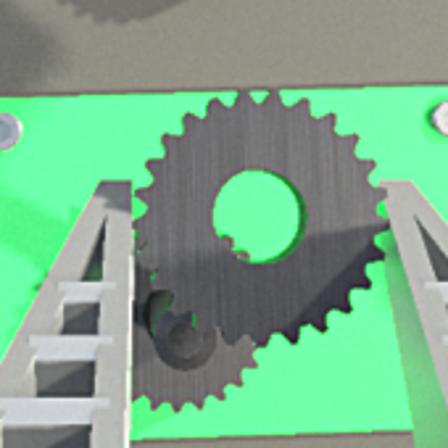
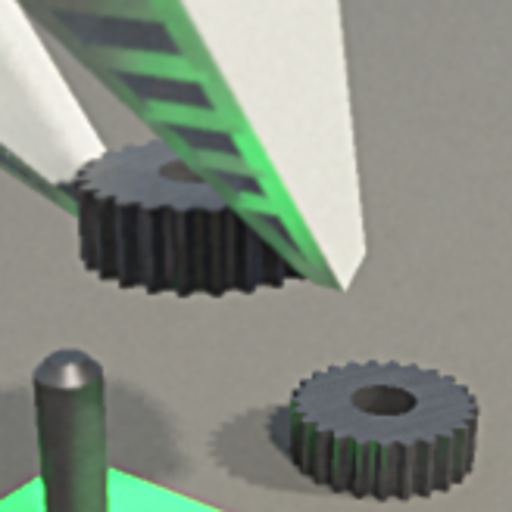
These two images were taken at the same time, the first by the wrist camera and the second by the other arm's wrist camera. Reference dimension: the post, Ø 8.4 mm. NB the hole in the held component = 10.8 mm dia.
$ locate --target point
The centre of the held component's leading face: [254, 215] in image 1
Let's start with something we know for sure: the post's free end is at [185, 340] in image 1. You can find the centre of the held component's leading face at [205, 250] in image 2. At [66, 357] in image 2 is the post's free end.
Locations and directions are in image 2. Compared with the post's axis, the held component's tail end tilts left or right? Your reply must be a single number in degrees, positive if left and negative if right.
0
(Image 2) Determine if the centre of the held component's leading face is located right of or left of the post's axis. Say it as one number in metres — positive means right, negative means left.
0.0169
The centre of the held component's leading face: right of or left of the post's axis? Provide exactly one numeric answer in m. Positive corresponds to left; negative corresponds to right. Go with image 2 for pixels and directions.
-0.0169
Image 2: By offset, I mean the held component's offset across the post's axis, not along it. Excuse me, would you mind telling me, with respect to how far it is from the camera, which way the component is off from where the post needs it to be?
Too far from the camera
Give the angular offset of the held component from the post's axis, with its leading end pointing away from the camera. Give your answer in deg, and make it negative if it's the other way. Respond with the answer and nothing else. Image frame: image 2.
-1
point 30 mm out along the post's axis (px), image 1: [197, 374]
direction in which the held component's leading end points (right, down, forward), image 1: [0.00, 0.14, 0.99]
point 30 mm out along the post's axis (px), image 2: [50, 108]
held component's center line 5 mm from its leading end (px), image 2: [205, 210]
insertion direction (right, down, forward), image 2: [0.04, 0.90, 0.43]
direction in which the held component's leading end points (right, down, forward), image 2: [0.05, 0.91, 0.41]
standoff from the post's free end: 0.0102 m
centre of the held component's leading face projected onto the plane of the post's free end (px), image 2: [207, 328]
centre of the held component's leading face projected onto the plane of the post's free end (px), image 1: [246, 214]
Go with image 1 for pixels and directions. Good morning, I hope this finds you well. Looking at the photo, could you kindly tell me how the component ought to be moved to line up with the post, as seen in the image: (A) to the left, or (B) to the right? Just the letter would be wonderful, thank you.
A
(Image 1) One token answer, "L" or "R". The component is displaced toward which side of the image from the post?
R
